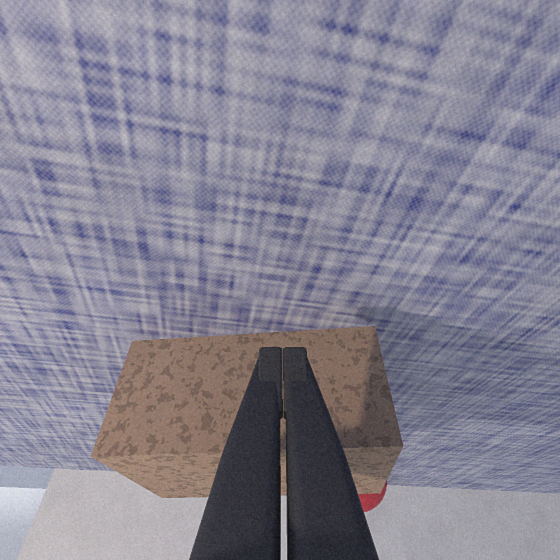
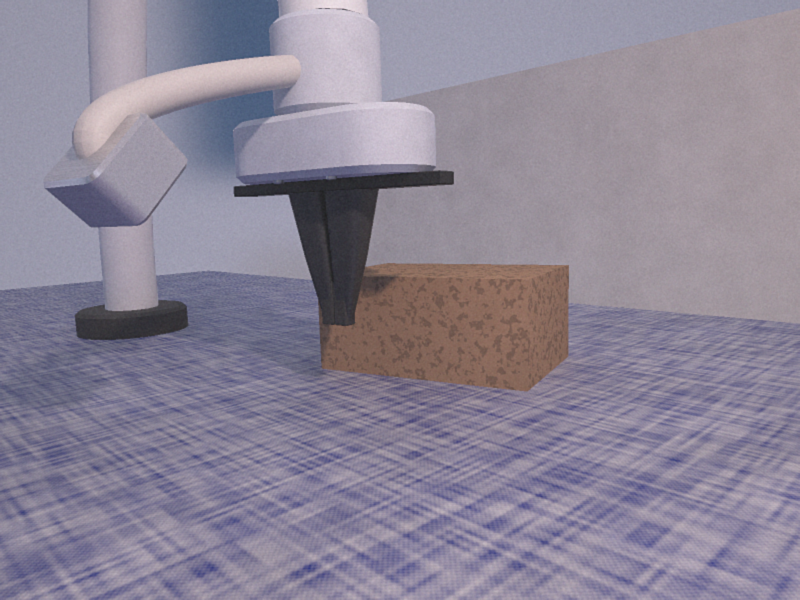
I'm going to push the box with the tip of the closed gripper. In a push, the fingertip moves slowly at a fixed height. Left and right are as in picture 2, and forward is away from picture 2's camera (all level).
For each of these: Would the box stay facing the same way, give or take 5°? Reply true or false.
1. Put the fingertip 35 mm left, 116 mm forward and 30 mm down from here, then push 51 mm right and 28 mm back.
true
